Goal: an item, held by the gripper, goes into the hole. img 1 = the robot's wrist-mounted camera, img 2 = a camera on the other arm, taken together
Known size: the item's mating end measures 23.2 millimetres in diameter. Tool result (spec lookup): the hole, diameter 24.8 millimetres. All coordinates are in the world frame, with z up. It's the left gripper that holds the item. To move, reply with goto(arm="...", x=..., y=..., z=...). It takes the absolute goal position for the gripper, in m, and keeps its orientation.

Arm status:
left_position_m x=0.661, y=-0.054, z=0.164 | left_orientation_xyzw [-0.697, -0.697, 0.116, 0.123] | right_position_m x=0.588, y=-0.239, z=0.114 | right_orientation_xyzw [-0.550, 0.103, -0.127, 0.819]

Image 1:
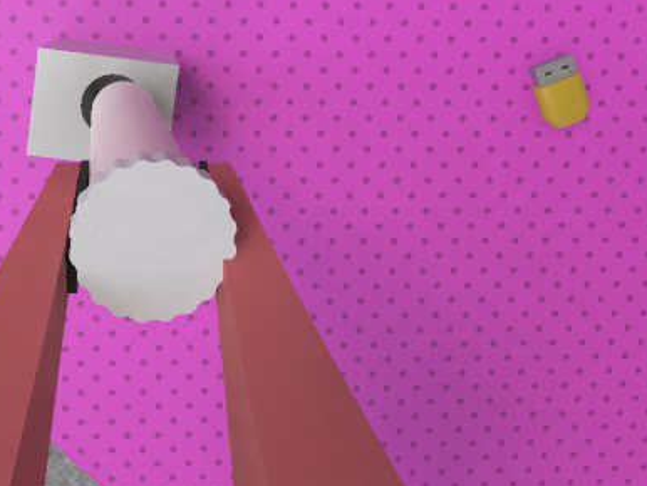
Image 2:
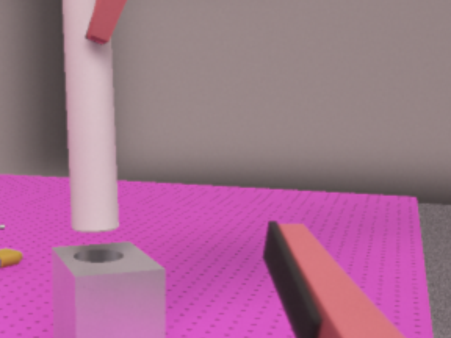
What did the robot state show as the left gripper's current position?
x=0.661, y=-0.054, z=0.164
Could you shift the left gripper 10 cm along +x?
goto(arm="left", x=0.761, y=-0.054, z=0.164)
